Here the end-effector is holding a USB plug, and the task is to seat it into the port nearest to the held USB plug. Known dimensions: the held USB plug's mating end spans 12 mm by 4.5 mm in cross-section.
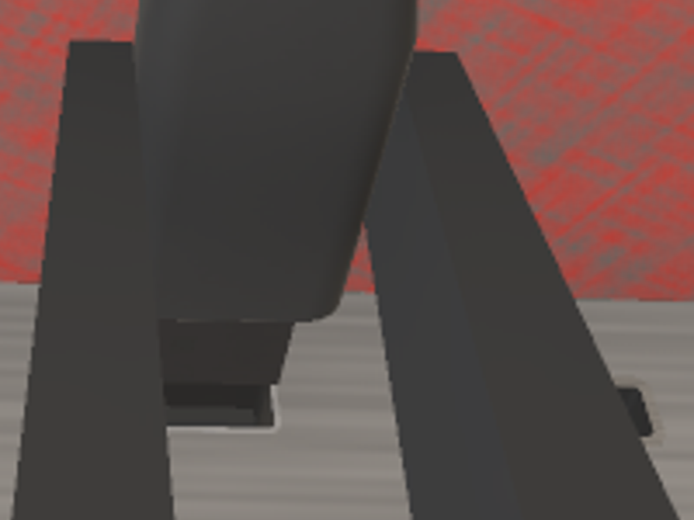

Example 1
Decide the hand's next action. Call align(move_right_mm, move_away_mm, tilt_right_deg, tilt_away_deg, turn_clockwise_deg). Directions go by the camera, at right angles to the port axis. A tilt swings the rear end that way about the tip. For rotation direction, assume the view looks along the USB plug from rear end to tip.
align(0.2, 0.3, 0, 0, 0)

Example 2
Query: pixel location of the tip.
(204, 361)

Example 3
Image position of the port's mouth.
(198, 399)

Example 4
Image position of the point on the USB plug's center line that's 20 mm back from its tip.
(235, 211)

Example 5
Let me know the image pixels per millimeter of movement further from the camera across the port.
10.1

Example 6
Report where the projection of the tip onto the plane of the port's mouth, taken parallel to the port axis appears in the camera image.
(196, 401)
